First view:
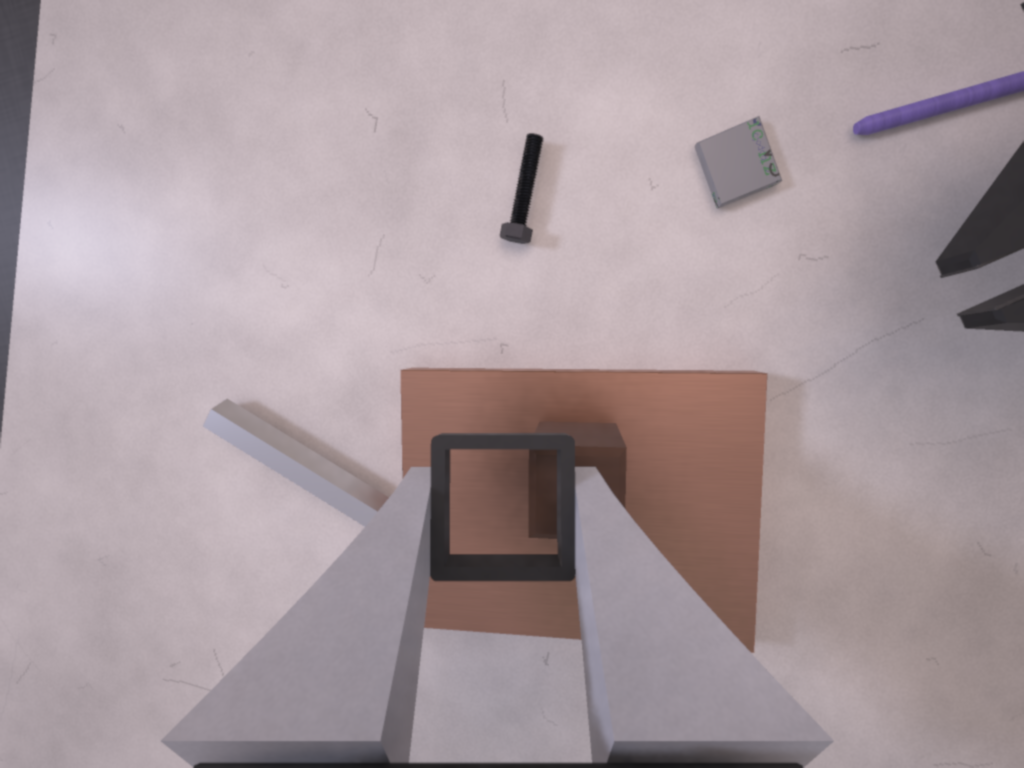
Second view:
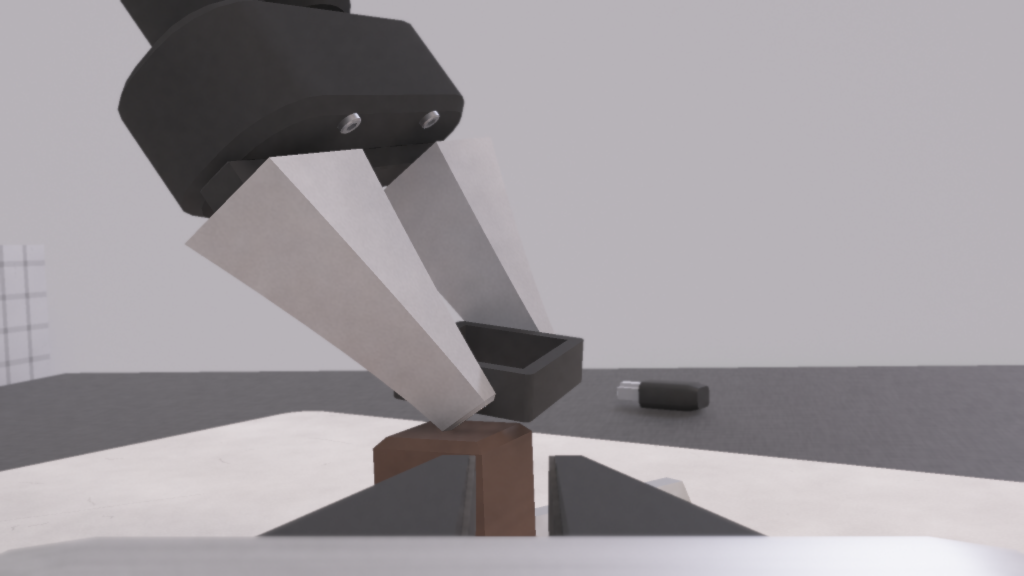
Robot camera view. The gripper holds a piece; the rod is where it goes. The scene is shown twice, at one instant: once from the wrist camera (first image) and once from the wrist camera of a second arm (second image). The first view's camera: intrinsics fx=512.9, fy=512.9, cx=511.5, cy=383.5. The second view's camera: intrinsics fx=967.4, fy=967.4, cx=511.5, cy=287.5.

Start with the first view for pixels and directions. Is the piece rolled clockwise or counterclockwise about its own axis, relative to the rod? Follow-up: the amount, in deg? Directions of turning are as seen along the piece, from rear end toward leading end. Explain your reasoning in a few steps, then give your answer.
Across its leading end, its midline runs from (437, 499) to (570, 499)
Matched to the rod, that would run from (437, 498) to (570, 500)
So it's rolled about 1° counterclockwise
Answer: Counterclockwise, 1 deg
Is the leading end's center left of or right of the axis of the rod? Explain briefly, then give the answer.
Leading end at (503, 499), rod at (576, 496)
Gap along the axis ≈ 5.7 mm
Pushed straight on, it lands at (506, 492)
Its miss has a component of 68.7 px left
Scale that way ≈ 4.02 px/mm
Offset = 68.7 / 4.02 = 17.1 mm
Answer: Left
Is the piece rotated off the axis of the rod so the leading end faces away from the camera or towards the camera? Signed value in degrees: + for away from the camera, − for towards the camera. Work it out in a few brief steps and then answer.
If it were straight, the piece would be seen about 20° from end-on
It's seen about 10° from end-on
Its rear end leans 20 - 10 = 10° towards the camera, so its leading end points away from the camera
Answer: +10
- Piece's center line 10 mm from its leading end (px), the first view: (502, 507)
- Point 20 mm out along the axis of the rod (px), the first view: (576, 525)
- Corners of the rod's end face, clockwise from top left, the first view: (536, 454), (618, 457), (617, 537), (535, 533)
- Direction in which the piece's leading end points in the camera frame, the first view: [0.00, 0.04, 1.00]
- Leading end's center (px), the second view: (490, 389)
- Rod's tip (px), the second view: (454, 429)
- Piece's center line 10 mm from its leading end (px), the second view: (492, 346)
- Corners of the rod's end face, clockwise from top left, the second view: (386, 436), (435, 419), (519, 422), (476, 441)
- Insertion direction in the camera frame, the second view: [0.04, 1.00, 0.04]
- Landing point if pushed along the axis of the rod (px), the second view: (491, 415)
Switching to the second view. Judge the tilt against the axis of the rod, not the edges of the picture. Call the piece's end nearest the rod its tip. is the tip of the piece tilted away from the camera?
yes
